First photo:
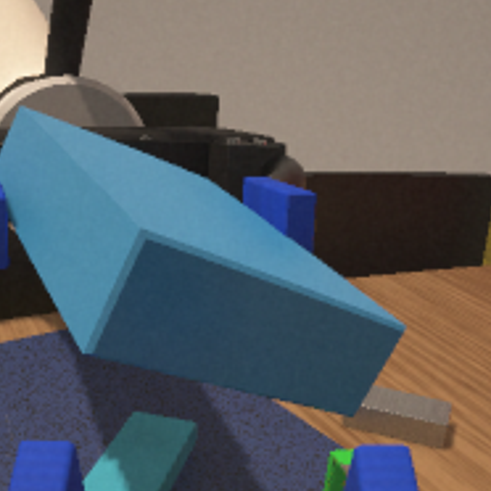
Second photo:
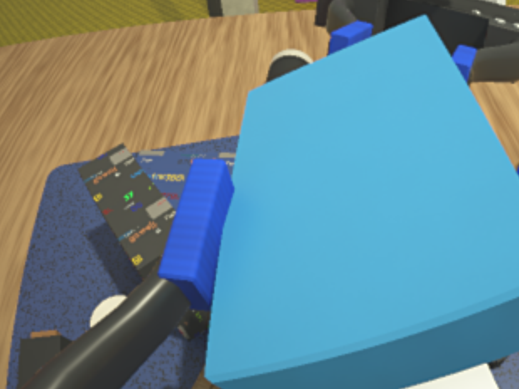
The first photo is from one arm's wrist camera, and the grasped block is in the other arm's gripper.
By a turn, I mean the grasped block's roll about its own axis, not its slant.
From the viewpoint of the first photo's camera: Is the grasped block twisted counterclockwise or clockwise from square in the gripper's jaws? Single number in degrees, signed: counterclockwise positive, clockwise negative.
-23
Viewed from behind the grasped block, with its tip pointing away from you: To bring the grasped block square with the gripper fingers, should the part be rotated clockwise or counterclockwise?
Clockwise
